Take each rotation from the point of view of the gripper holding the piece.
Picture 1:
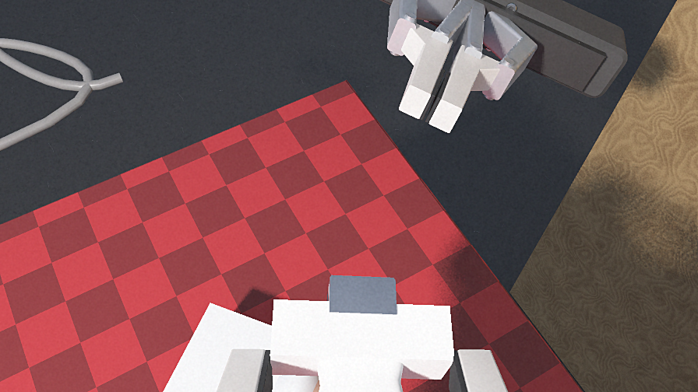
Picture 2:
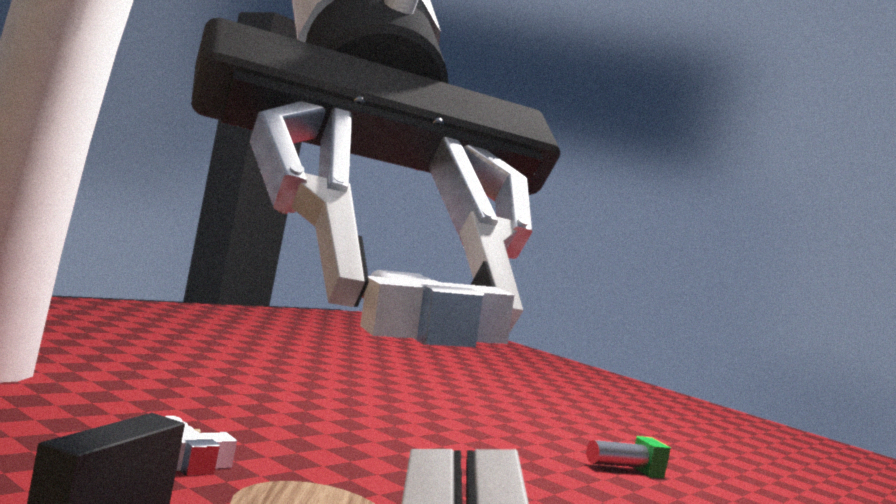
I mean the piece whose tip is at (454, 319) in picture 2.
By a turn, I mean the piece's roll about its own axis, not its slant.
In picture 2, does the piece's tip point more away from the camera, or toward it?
toward
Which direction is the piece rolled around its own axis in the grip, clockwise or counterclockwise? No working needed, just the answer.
clockwise
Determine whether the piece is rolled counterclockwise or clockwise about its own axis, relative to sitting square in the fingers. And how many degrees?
clockwise, 5 degrees
